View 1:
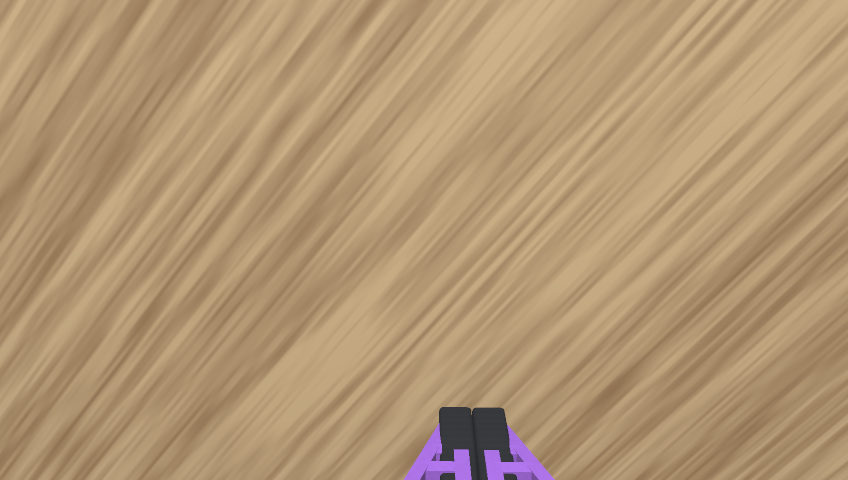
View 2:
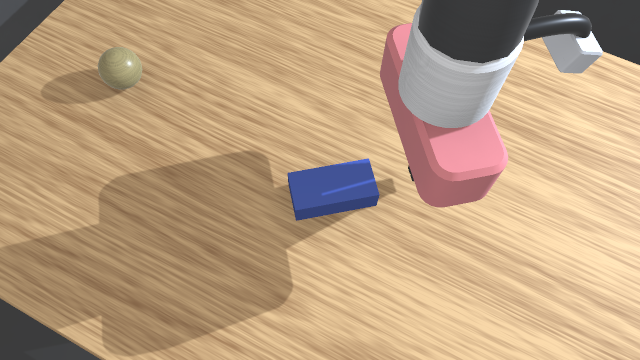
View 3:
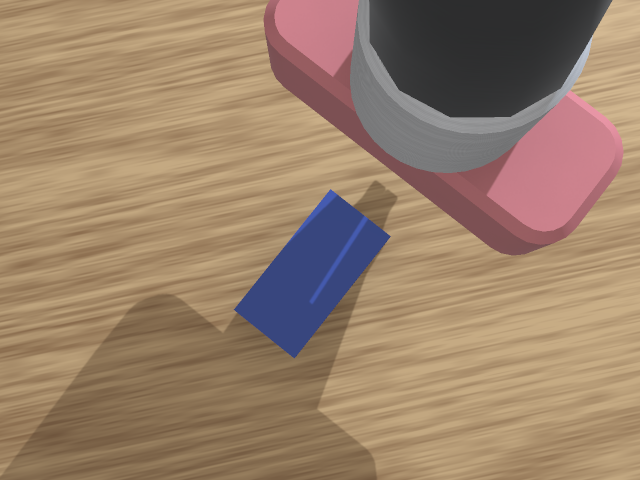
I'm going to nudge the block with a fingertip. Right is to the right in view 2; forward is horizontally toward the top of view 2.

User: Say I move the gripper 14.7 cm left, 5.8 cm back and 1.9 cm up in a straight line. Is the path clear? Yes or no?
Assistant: No
